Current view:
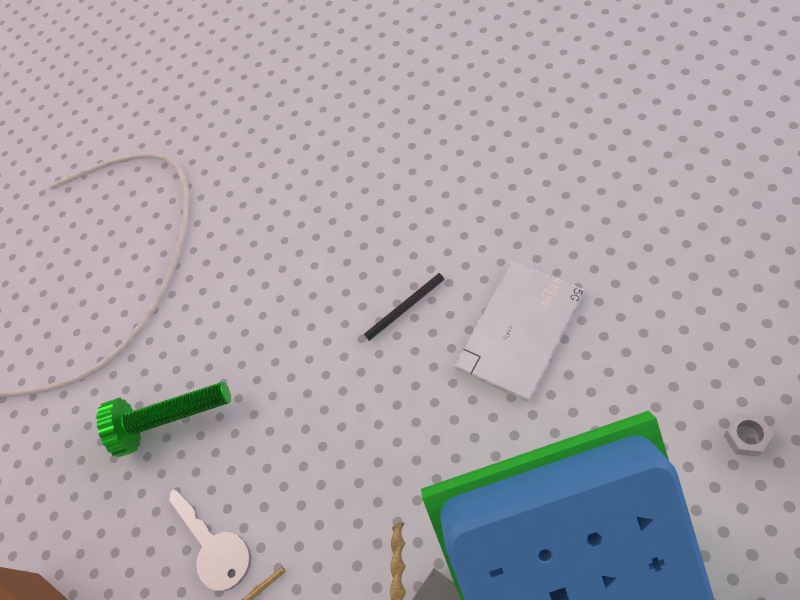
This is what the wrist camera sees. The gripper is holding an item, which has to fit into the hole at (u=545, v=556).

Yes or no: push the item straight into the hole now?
No. Swing the item's rear end 3° right and 3° toward the camera, pivoting on its leading end. Move the item 31.0 mm right and 28.4 mm away from the camera. Then push it straight in.
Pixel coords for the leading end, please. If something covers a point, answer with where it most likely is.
(398, 525)
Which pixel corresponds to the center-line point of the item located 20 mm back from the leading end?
(398, 586)
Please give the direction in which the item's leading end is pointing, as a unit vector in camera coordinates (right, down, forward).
[0.00, -0.27, 0.96]
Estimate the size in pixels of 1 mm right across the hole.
4.0
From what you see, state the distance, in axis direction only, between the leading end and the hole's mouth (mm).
19.3 mm
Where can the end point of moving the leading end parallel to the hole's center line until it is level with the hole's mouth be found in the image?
(395, 484)
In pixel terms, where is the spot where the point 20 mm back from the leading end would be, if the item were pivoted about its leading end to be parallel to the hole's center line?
(401, 580)
